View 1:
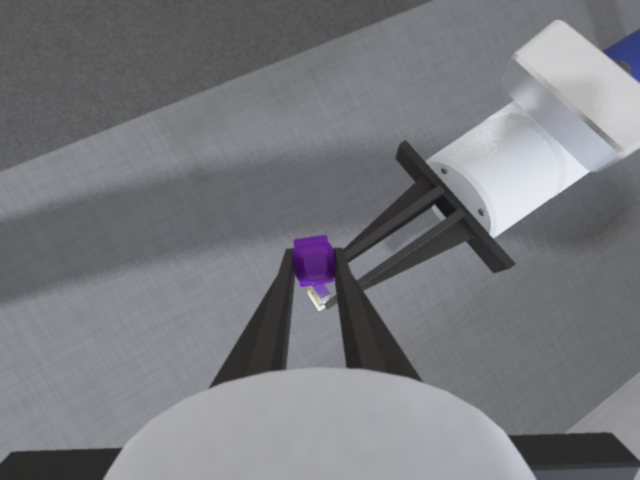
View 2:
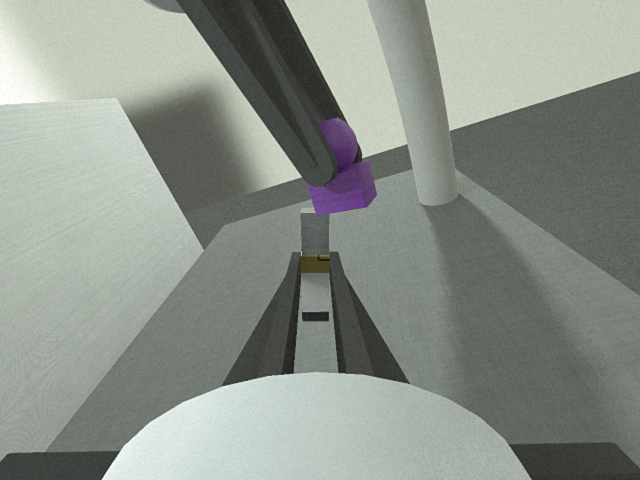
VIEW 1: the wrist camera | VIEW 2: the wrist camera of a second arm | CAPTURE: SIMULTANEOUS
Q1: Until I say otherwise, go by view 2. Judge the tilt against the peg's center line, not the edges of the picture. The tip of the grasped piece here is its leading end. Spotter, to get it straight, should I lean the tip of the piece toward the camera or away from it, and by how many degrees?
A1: Away from the camera, 7°
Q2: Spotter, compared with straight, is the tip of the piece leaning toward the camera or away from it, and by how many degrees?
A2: Toward the camera, 7°
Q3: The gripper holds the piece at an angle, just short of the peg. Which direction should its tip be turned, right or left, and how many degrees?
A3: Left, 17 degrees
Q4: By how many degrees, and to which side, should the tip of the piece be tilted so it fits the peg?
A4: 17° to the left
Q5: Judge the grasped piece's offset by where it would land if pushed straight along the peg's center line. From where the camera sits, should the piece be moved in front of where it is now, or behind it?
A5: behind
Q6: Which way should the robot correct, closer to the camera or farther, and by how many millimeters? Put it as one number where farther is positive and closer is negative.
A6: +4.2 mm
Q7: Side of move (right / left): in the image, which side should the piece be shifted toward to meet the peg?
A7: Left
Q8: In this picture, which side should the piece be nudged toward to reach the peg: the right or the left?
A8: It should be nudged toward the left.
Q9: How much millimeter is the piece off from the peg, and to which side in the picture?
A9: 14.8 mm to the right
